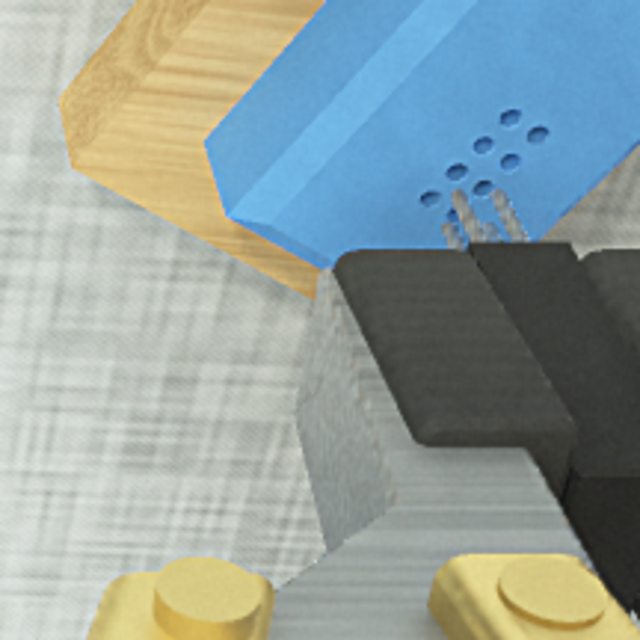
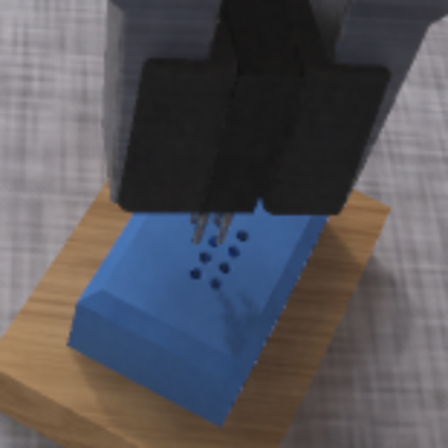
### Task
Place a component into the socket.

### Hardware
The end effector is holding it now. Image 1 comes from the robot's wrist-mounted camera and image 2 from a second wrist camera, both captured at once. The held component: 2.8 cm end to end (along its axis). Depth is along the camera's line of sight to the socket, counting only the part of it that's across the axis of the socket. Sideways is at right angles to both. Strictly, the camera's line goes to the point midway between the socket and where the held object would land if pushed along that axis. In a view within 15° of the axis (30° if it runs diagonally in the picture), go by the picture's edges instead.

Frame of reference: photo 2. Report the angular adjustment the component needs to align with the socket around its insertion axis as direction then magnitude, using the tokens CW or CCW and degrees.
CW 31
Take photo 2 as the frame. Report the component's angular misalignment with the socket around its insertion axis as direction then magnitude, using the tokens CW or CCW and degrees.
CCW 31
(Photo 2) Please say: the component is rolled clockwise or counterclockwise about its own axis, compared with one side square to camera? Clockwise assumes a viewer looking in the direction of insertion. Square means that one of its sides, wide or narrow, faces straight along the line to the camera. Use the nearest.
Counterclockwise
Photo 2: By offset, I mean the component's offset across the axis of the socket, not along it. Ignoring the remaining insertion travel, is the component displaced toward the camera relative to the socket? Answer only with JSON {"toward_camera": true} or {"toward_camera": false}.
{"toward_camera": true}
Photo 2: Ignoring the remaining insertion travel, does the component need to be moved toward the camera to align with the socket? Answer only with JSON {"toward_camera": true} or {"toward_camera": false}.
{"toward_camera": false}
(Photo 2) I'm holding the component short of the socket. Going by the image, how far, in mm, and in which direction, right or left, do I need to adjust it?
3.4 mm, right
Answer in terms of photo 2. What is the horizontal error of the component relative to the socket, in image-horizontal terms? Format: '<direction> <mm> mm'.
left 3.4 mm
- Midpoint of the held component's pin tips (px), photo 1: (463, 244)
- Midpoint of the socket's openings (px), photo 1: (483, 168)
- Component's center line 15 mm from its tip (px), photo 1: (532, 391)
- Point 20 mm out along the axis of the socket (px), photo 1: (575, 349)
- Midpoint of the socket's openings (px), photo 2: (220, 254)
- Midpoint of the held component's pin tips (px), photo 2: (203, 211)
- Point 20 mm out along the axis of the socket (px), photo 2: (259, 146)
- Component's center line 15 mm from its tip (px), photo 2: (232, 123)
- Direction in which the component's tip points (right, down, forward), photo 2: [-0.01, 0.61, 0.80]
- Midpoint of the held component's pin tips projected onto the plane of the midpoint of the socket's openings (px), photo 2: (188, 255)
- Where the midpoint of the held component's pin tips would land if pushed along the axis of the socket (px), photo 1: (429, 170)
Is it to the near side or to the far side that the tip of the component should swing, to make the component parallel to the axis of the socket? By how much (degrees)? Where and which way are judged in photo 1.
0°
